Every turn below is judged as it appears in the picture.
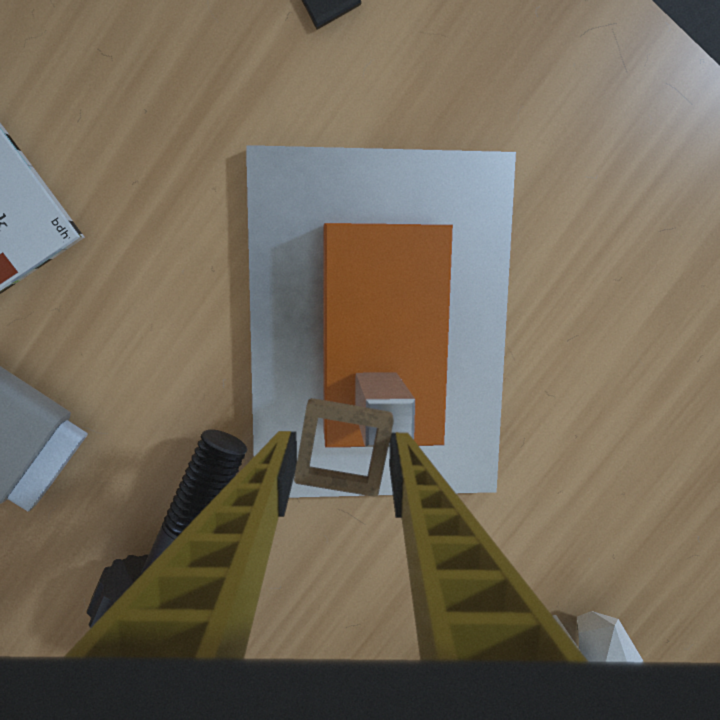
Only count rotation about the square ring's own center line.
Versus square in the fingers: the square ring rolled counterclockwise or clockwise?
Clockwise
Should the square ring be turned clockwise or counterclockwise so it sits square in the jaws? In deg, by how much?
9.6 degrees counterclockwise
